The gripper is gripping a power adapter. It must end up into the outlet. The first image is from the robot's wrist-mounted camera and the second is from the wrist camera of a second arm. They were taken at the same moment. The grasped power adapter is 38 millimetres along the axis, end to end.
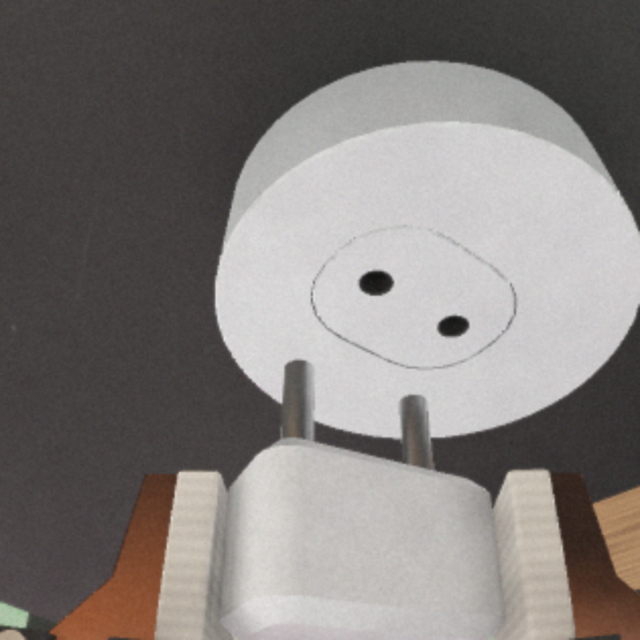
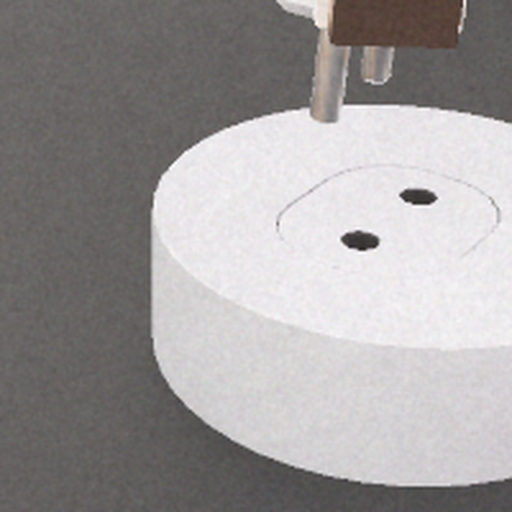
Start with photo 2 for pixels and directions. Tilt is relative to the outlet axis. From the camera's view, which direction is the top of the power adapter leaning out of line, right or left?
Right

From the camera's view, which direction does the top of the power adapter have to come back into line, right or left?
Left

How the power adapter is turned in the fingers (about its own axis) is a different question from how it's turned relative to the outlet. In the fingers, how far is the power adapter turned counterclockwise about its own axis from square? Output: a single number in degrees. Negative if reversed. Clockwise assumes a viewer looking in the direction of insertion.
-29

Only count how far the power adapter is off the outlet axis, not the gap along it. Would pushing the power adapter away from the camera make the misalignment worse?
No

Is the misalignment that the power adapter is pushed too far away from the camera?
No

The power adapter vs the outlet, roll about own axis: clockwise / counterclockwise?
Counterclockwise

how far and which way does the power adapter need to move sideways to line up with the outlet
8 mm right

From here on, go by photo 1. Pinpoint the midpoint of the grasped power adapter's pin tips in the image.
(358,383)

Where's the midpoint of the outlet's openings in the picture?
(416,305)

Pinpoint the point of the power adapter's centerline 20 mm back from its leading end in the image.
(362,509)

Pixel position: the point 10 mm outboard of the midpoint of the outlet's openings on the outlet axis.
(421,345)

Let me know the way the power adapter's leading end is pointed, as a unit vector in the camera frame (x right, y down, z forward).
[-0.02, -0.83, 0.56]

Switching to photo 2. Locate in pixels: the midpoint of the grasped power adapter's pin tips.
(350,98)

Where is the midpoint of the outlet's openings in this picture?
(390,217)

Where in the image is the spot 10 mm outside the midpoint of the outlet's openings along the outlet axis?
(395,162)

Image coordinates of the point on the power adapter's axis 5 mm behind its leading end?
(354,66)

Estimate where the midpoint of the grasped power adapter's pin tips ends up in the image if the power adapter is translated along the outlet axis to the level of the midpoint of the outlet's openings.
(339,252)

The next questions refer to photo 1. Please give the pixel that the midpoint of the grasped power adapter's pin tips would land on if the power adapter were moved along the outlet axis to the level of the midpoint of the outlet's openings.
(355,268)

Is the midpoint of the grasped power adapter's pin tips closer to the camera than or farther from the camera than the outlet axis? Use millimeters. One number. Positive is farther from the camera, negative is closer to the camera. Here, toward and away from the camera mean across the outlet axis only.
-10

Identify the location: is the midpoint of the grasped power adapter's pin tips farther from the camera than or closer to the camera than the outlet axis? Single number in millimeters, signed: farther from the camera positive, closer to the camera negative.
-10
